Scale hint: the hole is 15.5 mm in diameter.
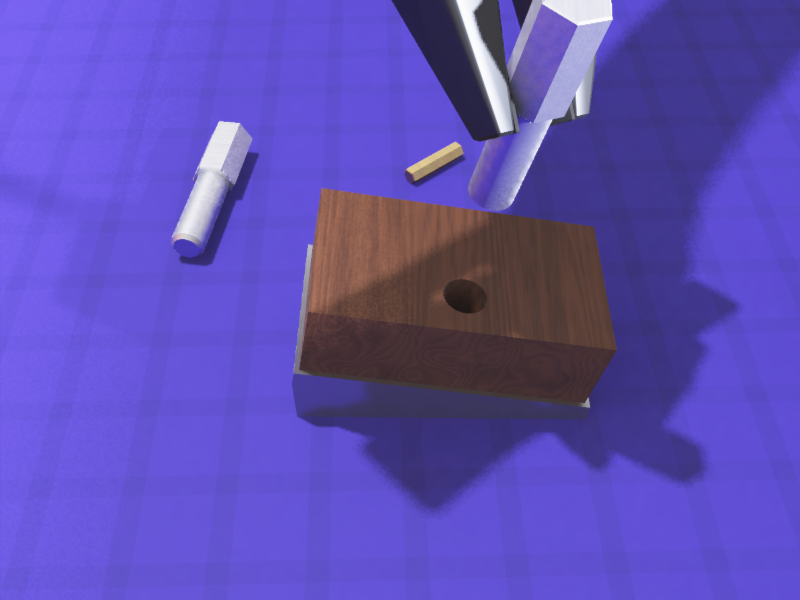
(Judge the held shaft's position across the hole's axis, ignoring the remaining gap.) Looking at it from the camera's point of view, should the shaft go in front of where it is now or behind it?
front
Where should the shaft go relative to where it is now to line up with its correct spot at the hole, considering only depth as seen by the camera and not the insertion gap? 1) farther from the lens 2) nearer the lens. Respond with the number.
2
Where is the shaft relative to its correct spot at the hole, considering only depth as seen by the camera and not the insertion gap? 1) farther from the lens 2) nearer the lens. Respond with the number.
1
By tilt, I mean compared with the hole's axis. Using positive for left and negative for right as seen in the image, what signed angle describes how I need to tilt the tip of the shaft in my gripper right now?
-3°
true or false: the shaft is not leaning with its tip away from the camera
false
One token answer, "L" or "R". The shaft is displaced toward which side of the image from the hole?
L
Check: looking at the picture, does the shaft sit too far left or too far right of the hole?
Too far left
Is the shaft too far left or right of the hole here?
left
